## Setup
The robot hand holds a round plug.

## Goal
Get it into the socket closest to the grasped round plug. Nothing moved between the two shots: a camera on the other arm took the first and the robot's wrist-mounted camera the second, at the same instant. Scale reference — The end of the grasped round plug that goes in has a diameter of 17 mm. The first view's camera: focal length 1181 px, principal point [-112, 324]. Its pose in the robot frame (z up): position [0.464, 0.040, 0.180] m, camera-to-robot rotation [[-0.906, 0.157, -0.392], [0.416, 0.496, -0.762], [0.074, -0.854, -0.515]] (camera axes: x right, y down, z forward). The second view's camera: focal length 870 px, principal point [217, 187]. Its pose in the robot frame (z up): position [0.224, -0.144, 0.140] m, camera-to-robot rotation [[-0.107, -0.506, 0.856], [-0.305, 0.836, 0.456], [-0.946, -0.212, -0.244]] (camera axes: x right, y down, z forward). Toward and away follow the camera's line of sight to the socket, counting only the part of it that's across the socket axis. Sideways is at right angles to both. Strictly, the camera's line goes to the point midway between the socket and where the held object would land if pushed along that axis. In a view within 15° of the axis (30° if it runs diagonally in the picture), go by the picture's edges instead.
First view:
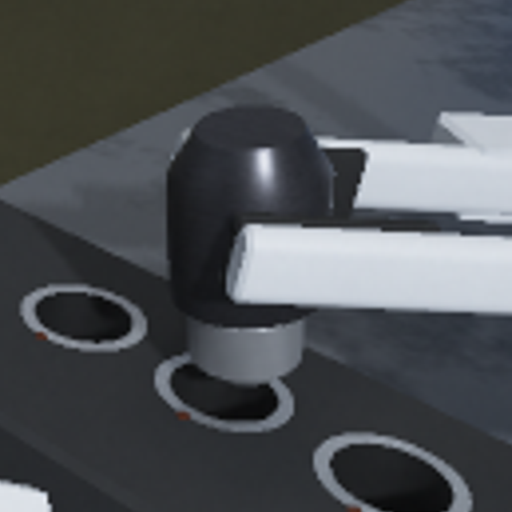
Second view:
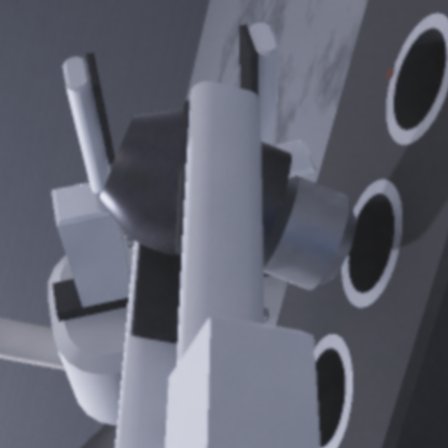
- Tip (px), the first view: [244, 363]
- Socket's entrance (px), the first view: [223, 390]
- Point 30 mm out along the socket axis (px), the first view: [268, 221]
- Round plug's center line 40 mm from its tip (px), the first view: [249, 127]
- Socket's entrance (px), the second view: [370, 243]
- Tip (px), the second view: [340, 247]
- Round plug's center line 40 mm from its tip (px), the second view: [116, 158]
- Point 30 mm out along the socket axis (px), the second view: [202, 206]
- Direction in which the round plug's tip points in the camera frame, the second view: [0.92, 0.37, 0.10]
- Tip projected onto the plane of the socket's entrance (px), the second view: [370, 254]
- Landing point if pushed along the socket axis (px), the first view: [236, 392]
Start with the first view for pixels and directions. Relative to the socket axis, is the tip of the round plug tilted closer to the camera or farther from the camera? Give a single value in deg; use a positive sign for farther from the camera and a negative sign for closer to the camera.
+6
